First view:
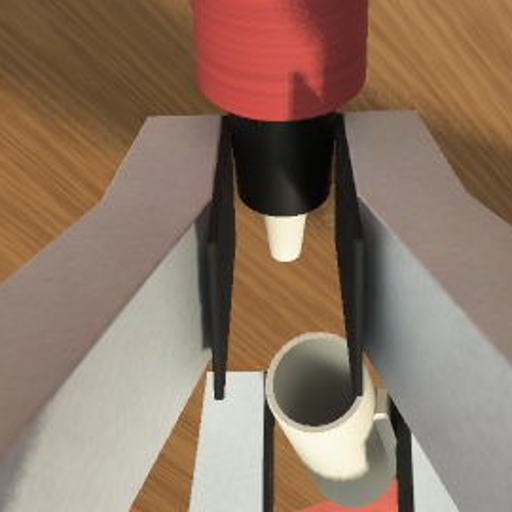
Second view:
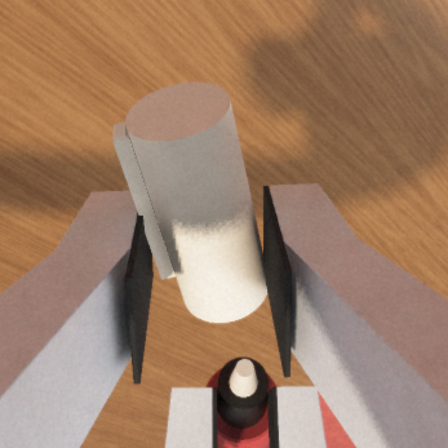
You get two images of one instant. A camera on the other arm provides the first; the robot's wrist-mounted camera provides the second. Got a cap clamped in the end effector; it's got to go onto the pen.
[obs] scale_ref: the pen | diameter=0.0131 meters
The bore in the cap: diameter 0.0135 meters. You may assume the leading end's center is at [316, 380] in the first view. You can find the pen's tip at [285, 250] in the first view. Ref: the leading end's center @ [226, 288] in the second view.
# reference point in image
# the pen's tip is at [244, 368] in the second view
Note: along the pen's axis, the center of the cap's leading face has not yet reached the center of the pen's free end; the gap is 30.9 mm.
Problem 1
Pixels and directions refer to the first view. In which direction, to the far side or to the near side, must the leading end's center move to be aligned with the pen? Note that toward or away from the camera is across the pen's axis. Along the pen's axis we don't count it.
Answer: near side
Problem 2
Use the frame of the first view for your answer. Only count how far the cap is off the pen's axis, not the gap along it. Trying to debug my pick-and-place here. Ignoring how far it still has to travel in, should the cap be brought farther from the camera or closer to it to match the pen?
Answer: Closer
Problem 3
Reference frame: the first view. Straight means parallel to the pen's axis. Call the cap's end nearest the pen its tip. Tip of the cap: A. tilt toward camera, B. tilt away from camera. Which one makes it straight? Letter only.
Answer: B
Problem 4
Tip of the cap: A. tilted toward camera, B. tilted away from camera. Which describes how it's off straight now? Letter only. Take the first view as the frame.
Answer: A
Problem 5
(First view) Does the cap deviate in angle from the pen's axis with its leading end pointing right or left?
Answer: left
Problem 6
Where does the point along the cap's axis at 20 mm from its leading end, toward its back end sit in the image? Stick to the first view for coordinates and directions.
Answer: [336, 425]
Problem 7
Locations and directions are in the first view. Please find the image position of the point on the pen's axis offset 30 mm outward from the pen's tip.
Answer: [288, 405]
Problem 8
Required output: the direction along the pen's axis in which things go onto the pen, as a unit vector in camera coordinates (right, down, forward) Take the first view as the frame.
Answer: [-0.01, -0.86, -0.50]
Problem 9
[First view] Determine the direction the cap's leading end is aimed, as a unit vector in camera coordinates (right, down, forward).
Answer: [-0.19, -0.64, -0.75]
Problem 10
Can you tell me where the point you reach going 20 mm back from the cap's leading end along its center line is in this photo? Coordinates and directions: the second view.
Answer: [203, 206]
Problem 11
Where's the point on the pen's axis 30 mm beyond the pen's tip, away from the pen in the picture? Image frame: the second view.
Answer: [250, 316]
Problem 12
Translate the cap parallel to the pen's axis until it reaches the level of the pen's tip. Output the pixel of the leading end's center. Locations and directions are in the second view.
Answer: [225, 345]
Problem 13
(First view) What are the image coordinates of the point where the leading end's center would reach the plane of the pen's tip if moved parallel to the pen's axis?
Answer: [316, 224]
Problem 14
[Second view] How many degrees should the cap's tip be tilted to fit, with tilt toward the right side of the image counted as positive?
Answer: -12.2°
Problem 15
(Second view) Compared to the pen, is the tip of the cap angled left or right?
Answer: Right.
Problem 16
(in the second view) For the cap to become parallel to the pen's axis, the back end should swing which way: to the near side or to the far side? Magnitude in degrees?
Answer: near side, 18.0°
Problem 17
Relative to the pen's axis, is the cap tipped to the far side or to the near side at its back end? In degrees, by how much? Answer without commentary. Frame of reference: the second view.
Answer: far side, 18.0°
